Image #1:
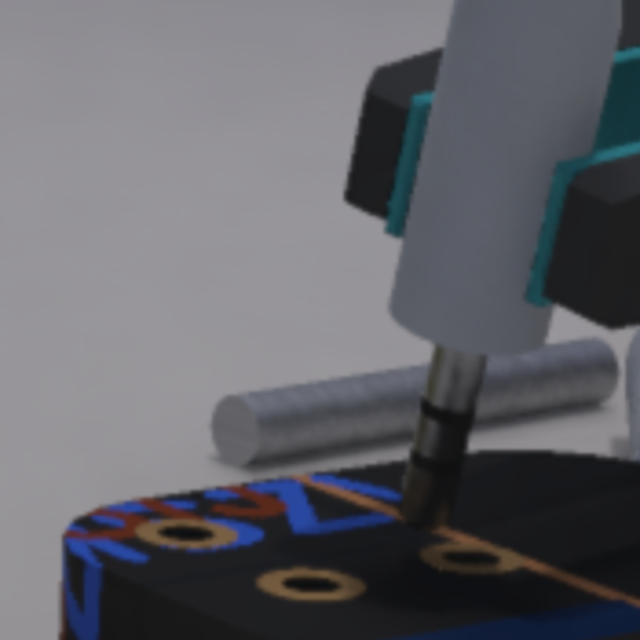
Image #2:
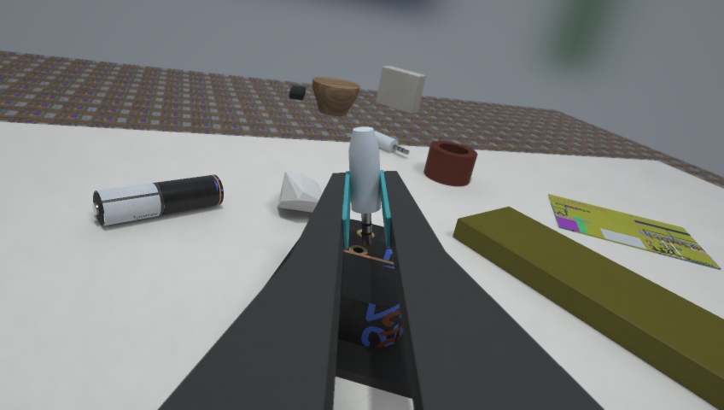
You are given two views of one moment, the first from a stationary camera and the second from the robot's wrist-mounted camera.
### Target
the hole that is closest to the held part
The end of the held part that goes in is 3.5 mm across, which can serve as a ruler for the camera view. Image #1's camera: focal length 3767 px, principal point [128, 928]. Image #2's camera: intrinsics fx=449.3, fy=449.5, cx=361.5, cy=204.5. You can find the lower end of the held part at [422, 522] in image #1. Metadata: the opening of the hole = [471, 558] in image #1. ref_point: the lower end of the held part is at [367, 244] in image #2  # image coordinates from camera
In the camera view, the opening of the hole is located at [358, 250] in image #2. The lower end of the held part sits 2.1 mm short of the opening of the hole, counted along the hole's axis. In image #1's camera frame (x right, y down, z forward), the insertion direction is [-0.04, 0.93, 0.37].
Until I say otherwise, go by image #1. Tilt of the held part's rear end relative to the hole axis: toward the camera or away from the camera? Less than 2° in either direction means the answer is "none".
toward
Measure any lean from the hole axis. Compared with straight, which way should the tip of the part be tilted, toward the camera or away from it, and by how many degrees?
Toward the camera, 9°
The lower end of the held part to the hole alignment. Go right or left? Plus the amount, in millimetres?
right, 3.3 mm
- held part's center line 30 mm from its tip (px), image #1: [523, 76]
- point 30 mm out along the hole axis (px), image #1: [508, 87]
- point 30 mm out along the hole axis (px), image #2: [373, 171]
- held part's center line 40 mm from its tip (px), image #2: [363, 133]
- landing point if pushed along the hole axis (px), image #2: [366, 249]
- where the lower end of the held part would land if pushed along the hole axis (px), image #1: [420, 553]
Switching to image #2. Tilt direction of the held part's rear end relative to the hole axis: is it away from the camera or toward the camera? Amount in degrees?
away, 1°
